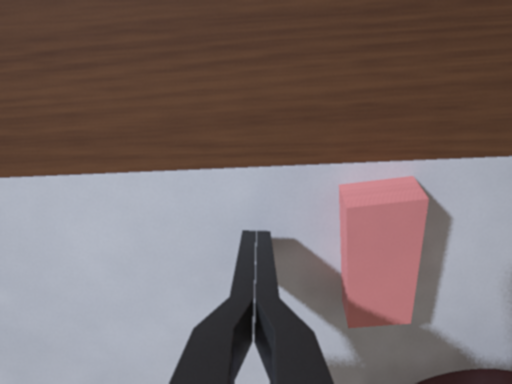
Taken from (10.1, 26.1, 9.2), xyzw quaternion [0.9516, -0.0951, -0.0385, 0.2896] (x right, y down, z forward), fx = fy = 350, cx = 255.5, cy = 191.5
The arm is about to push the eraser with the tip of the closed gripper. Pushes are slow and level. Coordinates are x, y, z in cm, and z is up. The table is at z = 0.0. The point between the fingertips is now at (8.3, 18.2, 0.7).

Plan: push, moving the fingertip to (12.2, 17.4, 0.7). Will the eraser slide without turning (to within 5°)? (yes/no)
no

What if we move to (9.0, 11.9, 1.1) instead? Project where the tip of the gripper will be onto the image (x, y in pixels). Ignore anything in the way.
(302, 365)

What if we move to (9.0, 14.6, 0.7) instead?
(291, 316)

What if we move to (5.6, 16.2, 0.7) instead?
(195, 301)

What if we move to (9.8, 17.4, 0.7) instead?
(304, 262)
